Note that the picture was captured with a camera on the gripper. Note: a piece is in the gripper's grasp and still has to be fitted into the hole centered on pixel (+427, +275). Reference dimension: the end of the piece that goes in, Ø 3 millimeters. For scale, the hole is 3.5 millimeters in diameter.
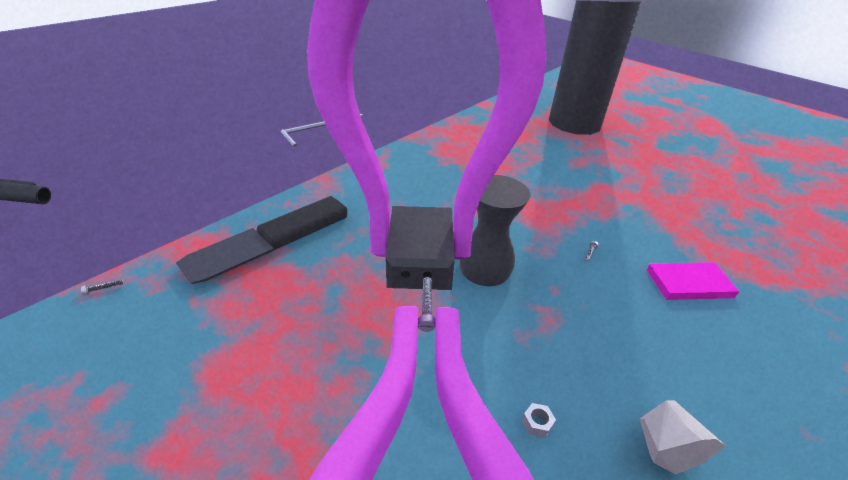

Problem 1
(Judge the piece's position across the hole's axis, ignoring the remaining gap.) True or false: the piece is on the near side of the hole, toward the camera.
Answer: True
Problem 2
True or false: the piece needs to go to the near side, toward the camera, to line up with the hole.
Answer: False
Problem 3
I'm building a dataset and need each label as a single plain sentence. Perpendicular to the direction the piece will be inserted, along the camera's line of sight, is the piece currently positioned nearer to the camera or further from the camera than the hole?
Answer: It is positioned nearer to the camera.
